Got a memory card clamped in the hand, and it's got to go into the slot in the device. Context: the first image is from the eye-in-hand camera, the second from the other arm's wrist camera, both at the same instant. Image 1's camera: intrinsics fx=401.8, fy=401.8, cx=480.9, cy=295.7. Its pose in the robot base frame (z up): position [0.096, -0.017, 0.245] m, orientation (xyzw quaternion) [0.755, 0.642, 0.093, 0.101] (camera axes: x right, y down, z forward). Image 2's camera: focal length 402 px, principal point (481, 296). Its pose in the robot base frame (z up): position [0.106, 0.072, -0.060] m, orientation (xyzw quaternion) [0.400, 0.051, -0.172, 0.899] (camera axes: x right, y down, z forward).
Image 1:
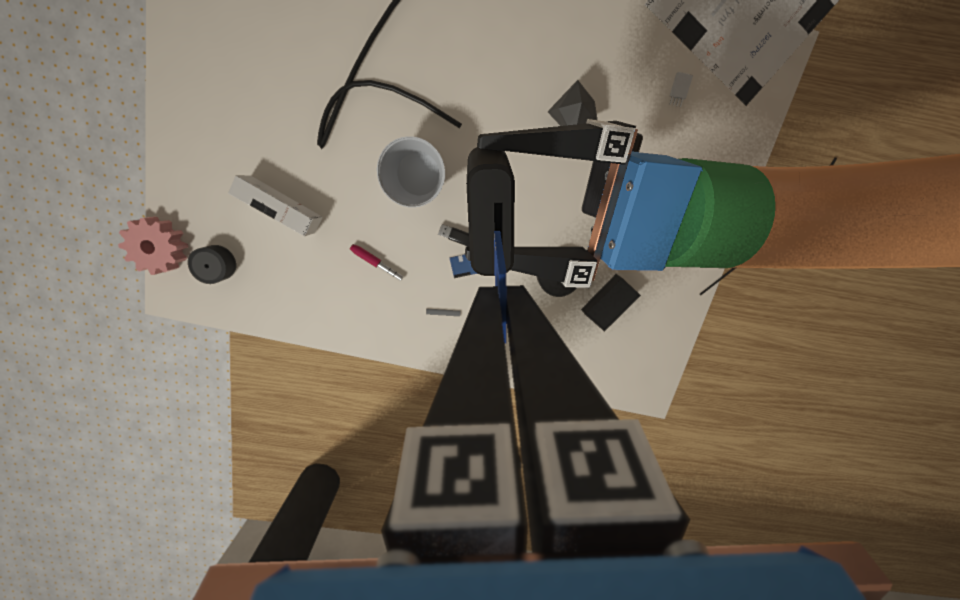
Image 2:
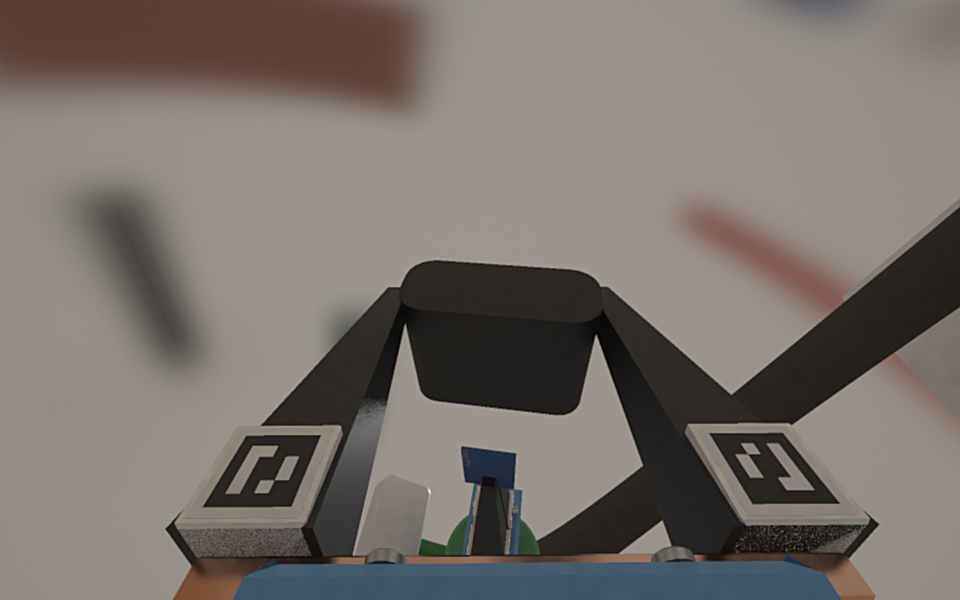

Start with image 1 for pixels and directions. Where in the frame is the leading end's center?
(497, 262)
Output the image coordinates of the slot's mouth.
(498, 229)
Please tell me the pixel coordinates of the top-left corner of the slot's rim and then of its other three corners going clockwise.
(494, 203), (502, 203), (502, 254), (495, 254)
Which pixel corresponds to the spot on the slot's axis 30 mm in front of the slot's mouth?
(502, 257)
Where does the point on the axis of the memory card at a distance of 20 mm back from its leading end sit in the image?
(500, 290)
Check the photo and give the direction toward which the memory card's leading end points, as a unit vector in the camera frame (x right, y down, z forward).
[-0.02, -0.51, 0.86]
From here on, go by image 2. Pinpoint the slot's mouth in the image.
(504, 393)
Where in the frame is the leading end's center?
(488, 451)
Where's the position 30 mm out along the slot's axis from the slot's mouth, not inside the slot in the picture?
(503, 438)
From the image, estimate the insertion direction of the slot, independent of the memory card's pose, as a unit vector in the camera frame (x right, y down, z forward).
[-0.03, -0.75, -0.67]
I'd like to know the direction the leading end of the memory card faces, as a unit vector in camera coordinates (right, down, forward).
[-0.03, -0.75, -0.67]
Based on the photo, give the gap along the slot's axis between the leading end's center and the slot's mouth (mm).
48.7
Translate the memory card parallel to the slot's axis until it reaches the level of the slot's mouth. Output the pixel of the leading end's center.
(486, 383)
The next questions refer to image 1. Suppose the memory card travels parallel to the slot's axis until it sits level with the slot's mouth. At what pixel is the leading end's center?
(491, 216)
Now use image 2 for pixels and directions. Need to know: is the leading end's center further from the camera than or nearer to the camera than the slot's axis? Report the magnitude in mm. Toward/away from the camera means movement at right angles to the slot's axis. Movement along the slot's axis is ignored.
4.0 mm further
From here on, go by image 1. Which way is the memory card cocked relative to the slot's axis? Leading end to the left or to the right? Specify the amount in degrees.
0 degrees
